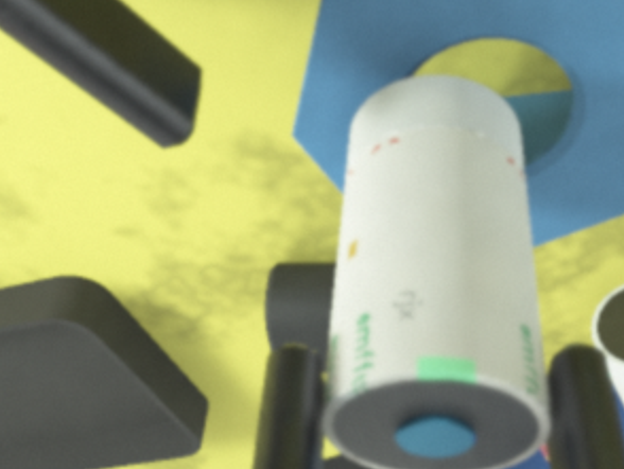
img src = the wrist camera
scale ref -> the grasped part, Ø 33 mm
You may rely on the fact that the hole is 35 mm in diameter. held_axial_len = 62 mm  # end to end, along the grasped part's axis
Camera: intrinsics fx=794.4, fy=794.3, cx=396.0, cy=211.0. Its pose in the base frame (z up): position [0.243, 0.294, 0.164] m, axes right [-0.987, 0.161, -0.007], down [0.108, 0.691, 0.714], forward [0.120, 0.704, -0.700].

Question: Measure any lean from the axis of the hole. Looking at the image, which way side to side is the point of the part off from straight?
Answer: Right
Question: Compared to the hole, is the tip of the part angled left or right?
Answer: Right.
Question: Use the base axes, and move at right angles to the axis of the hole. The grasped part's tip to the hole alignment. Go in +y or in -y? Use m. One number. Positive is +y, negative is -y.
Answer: 0.0017
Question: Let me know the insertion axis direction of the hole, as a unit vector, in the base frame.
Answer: [0.00, 0.00, -1.00]
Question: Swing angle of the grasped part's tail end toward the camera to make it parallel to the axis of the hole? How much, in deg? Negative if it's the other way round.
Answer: 2
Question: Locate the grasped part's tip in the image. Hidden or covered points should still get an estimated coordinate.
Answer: x=434, y=140
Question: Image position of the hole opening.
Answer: x=487, y=118
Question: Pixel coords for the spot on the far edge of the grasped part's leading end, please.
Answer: x=441, y=197
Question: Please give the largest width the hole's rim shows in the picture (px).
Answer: 175 px
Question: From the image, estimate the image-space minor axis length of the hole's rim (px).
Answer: 135 px
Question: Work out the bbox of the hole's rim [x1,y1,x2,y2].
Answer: [400, 44, 575, 181]
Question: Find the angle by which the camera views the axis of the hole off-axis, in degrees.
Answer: 39 degrees
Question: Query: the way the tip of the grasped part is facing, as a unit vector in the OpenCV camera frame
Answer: [0.03, -0.75, 0.67]
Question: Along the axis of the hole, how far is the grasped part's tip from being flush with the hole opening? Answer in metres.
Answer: 0.0071 m
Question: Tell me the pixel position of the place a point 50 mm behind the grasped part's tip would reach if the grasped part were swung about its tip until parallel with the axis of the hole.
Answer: x=443, y=356
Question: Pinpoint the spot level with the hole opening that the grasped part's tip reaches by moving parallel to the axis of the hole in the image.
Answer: x=434, y=117
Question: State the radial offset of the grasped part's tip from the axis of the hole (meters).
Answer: 0.0108 m
